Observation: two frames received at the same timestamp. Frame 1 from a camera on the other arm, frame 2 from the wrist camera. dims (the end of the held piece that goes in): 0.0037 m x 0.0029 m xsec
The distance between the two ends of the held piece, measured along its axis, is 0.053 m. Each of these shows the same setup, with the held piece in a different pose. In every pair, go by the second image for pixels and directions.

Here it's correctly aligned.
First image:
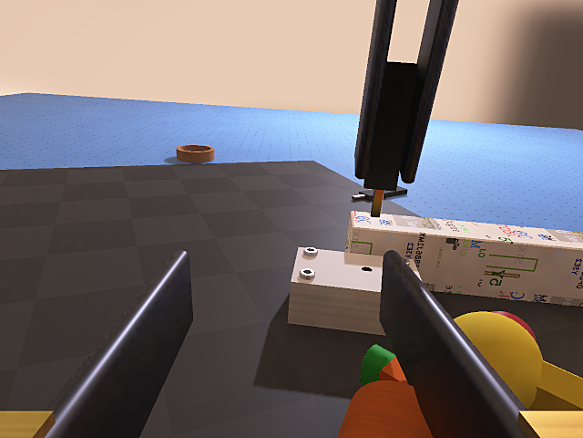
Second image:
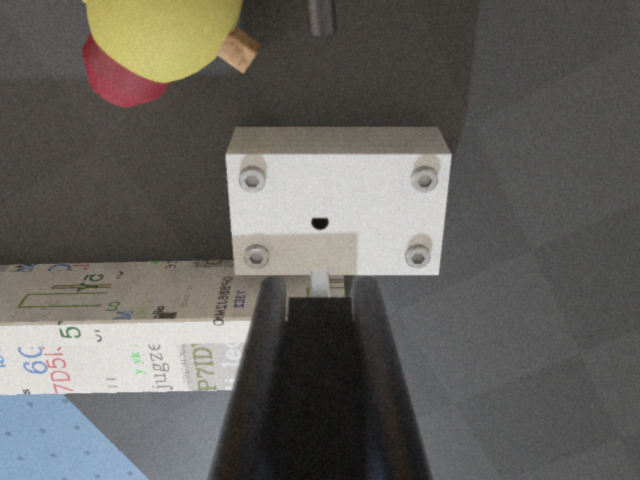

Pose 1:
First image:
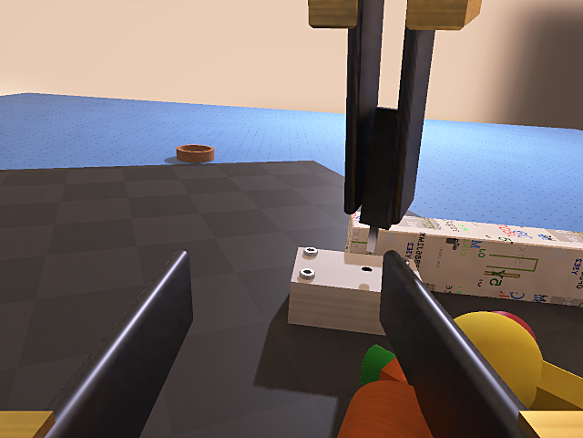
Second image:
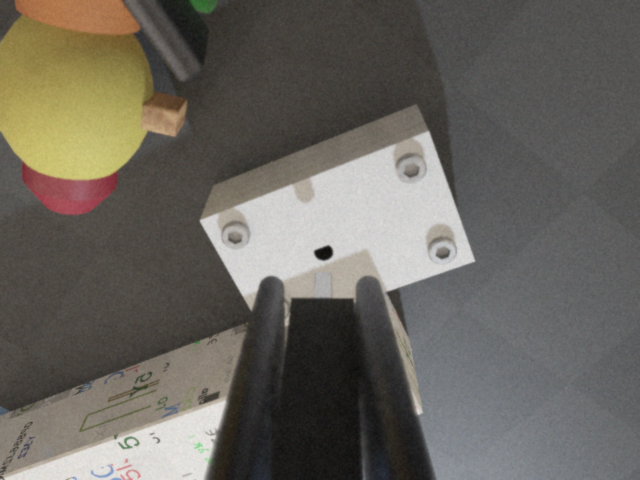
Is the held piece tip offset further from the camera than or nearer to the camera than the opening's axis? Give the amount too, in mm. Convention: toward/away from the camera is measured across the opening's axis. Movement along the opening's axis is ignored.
1.1 mm further
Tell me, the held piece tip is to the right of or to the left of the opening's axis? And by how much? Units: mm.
0.0 mm
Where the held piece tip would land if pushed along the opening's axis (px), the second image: (323, 257)
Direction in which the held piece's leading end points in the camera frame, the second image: [0.02, -0.46, 0.89]
